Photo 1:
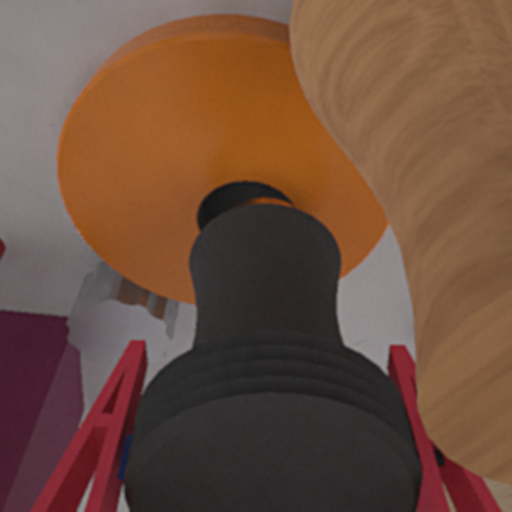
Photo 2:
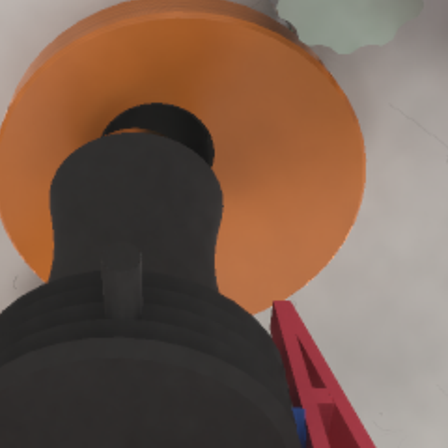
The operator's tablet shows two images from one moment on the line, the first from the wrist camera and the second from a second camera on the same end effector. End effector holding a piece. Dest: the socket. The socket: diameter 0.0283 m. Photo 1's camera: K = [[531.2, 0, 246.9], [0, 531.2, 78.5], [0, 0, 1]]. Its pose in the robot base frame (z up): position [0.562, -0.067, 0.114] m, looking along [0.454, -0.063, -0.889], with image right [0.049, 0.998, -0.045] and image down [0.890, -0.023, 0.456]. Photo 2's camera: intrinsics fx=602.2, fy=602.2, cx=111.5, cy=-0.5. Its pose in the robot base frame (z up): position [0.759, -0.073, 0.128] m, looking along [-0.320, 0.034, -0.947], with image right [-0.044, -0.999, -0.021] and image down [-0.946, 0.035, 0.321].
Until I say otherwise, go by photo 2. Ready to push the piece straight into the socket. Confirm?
No. Swing the piece's rear end 2° to the right and 4° nearer to the camera, pivoting on its tip. Move the piece 5.1 mm to the right. Then slide it straight in.
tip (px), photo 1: (264, 235)
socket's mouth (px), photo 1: (247, 221)
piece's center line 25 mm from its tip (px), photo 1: (266, 305)
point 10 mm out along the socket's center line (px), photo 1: (245, 246)
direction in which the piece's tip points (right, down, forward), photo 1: [0.01, -0.40, 0.92]
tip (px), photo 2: (136, 171)
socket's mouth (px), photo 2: (155, 155)
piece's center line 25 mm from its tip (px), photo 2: (133, 248)
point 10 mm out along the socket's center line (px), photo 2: (157, 178)
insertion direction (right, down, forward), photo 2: [0.02, -0.32, 0.95]
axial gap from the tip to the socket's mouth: 6.4 mm
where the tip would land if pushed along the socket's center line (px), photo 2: (136, 157)
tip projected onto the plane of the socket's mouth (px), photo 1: (264, 220)
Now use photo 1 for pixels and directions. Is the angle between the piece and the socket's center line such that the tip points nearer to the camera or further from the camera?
further
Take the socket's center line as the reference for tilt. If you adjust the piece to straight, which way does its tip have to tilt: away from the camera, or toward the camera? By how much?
Toward the camera, 4 degrees
